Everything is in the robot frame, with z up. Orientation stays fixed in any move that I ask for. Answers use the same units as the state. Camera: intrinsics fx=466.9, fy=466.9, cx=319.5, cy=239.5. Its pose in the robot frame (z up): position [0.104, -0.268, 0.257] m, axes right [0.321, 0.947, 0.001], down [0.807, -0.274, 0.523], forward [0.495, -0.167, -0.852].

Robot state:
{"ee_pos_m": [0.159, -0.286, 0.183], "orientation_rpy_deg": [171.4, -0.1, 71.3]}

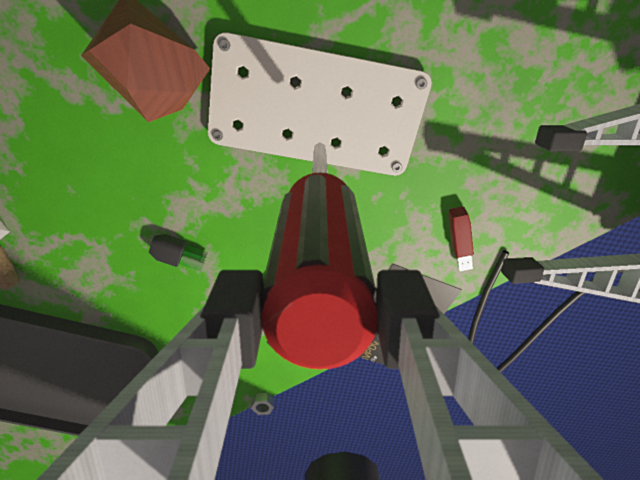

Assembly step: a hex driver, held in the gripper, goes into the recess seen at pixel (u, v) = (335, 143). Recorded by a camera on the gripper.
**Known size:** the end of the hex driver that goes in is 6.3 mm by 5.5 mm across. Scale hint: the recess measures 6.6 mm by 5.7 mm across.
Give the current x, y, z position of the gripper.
[0.159, -0.286, 0.183]
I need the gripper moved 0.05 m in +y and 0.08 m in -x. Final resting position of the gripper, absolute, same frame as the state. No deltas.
[0.079, -0.236, 0.183]
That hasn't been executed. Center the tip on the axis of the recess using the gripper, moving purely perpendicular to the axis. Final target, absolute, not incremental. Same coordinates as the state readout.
[0.170, -0.280, 0.183]
